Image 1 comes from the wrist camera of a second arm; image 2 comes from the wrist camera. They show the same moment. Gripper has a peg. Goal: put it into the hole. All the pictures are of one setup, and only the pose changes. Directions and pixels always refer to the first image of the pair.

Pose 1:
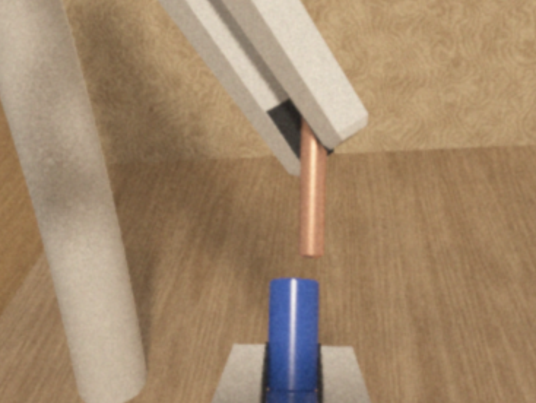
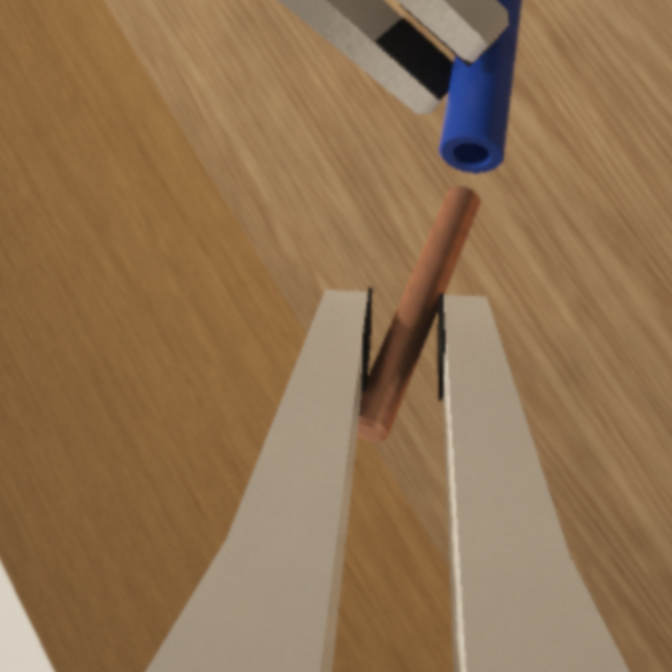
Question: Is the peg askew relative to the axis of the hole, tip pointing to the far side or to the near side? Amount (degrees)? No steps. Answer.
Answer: far side, 12°

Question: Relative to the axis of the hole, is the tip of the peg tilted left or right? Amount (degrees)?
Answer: 0°
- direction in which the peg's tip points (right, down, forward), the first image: [-0.03, 1.00, 0.01]

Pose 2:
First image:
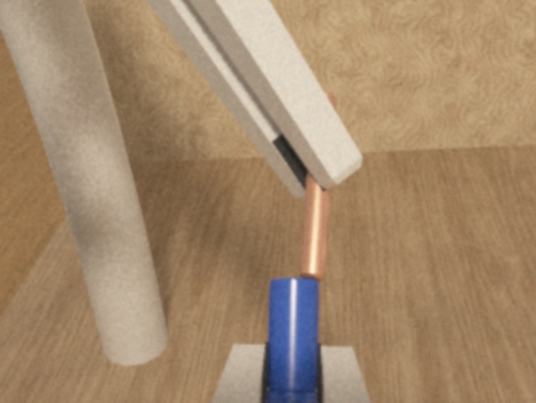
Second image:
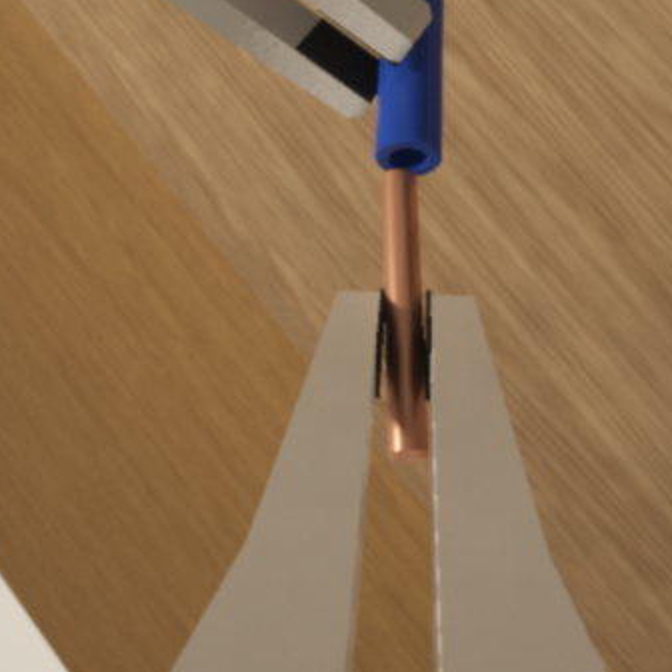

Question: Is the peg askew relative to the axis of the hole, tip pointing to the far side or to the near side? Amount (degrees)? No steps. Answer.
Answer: near side, 6°

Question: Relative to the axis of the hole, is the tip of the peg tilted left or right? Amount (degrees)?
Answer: left, 3°
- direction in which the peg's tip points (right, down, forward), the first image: [-0.08, 0.95, -0.29]

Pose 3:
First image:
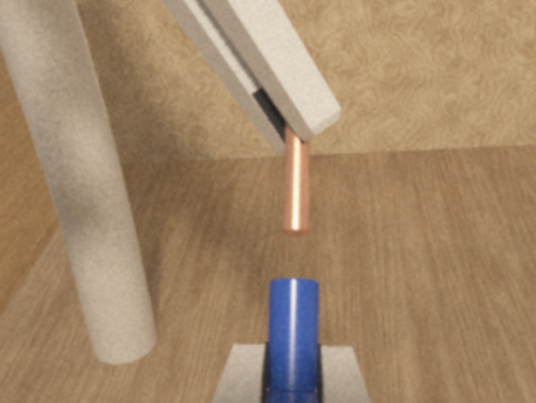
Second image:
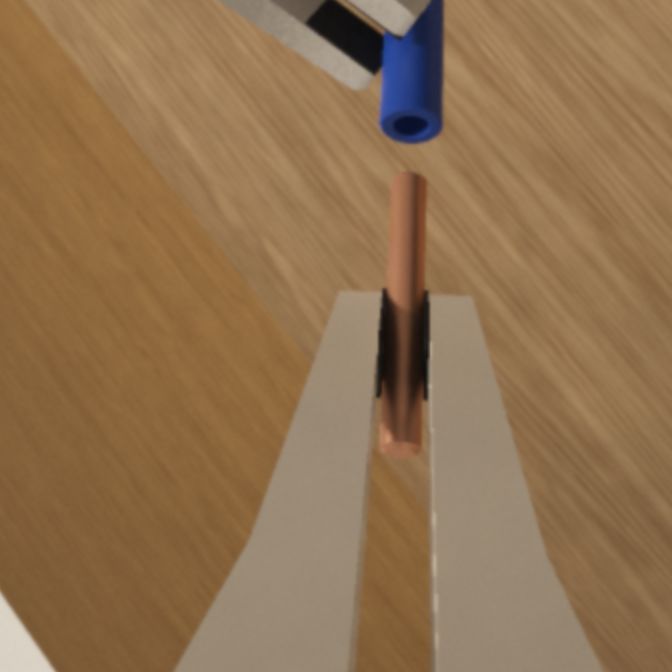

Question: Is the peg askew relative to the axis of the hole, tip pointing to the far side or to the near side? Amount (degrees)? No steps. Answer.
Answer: 0°

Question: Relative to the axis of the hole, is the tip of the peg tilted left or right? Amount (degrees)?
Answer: 0°
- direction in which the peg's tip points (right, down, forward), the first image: [-0.02, 0.98, -0.20]

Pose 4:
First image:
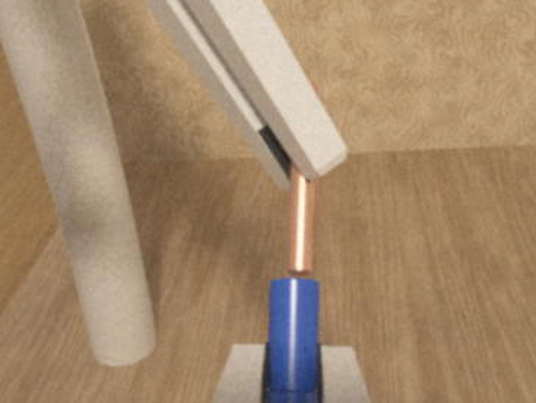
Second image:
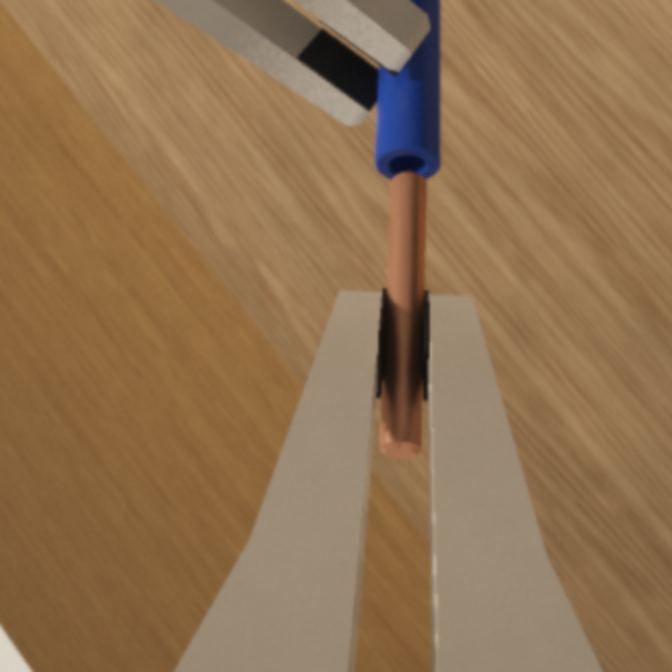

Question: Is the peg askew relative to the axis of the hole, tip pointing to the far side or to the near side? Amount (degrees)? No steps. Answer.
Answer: 0°

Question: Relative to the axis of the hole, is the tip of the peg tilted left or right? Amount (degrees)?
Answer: left, 1°
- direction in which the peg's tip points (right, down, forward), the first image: [-0.04, 0.98, -0.20]

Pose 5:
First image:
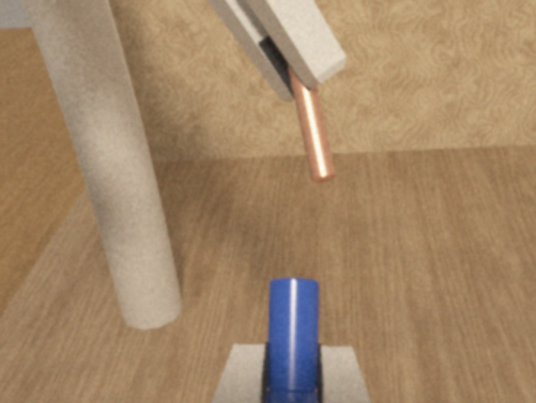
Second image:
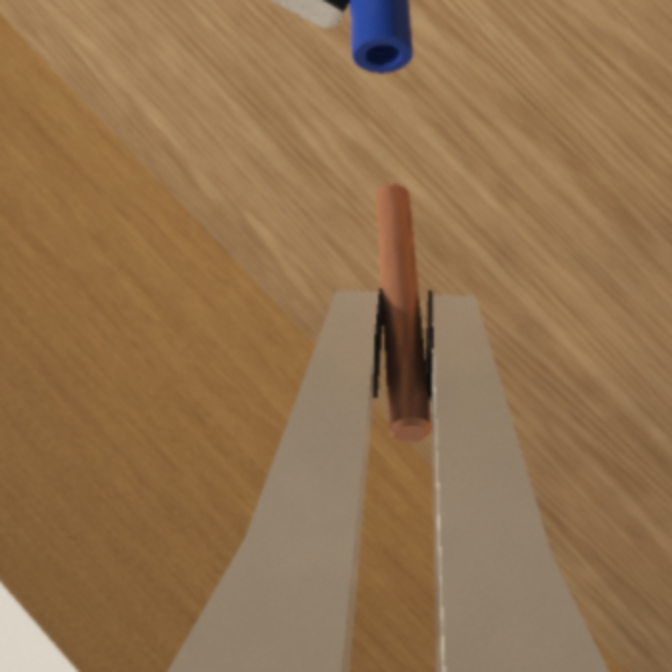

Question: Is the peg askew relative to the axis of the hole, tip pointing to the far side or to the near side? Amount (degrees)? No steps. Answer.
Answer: far side, 5°

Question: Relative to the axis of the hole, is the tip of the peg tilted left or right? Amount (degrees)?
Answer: right, 13°
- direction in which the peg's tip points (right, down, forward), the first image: [0.20, 0.97, -0.11]

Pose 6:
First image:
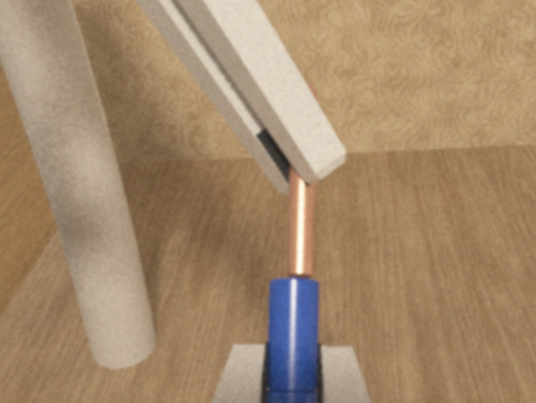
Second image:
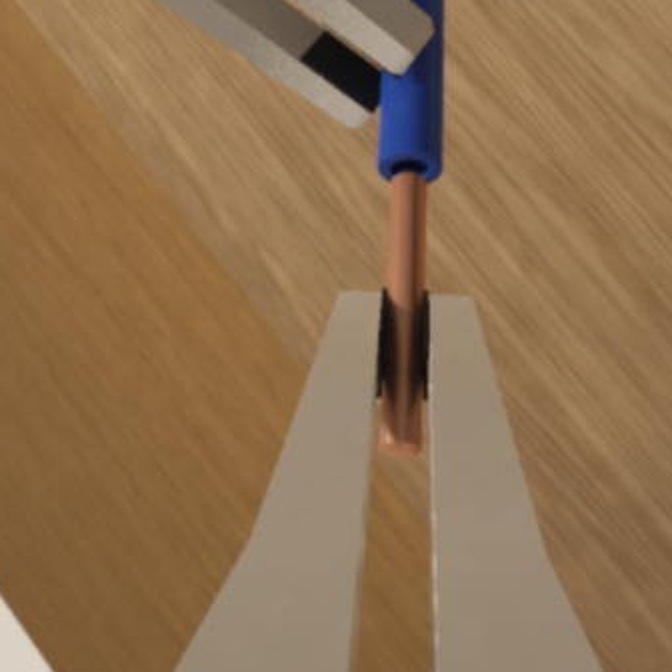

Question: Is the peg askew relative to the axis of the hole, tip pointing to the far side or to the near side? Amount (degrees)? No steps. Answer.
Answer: 0°

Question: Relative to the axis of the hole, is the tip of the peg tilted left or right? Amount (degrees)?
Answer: 0°
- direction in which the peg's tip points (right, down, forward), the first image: [-0.03, 0.98, -0.20]
